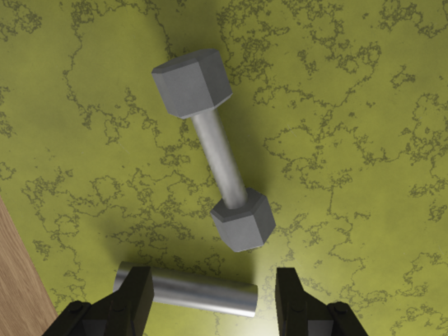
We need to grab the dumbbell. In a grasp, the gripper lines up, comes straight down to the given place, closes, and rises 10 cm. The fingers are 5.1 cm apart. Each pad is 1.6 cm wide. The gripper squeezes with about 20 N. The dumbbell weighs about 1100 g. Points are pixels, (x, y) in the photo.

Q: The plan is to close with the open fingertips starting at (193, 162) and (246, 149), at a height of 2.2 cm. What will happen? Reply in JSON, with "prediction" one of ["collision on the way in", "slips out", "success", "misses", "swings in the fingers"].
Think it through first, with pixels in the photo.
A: Way in: clear.
The fingers overlap it by 1.5 cm from their tips.
Width at the pads: 2.4 cm
Once gripped, the pads press on it head-on.
Weight: about 1100 g
Center of mass: (220, 157), 0.1 cm horizontally from the middle of where it's gripped
The pads can hold that.
Answer: {"prediction": "success"}
